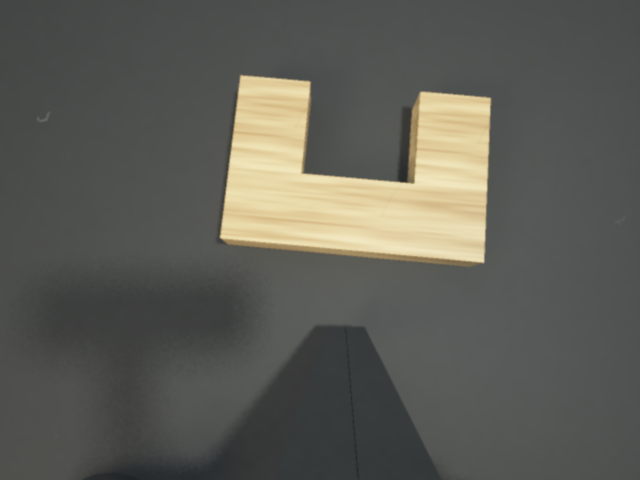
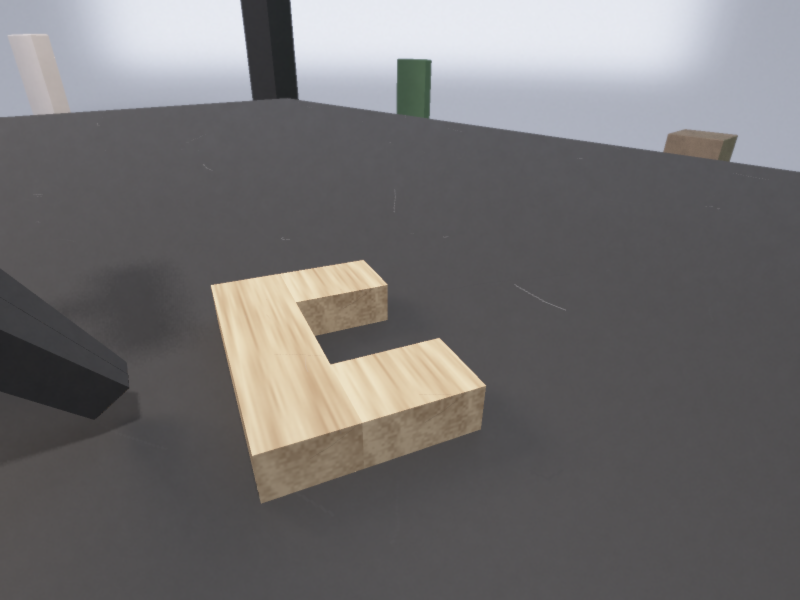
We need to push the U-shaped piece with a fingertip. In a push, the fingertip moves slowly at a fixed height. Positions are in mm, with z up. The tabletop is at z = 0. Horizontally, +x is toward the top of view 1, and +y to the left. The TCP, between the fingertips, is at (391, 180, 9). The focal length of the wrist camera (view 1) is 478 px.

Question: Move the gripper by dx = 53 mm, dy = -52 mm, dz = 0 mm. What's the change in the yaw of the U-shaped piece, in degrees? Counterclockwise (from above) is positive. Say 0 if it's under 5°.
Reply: 25
